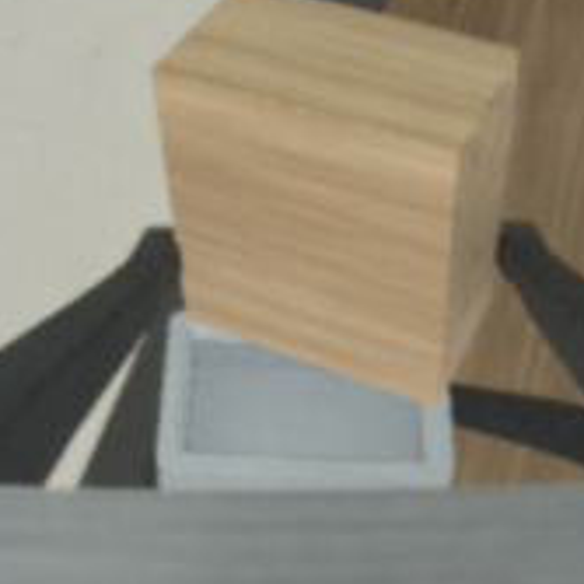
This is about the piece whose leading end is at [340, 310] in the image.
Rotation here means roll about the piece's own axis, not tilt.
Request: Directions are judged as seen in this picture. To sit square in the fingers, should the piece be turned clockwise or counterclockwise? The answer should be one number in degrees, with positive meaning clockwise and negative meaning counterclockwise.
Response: -26

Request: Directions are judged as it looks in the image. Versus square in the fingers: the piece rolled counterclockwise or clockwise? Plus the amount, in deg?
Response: clockwise, 26°

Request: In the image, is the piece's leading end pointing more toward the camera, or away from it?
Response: away

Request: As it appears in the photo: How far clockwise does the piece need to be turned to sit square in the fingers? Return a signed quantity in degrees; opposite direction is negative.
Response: -26
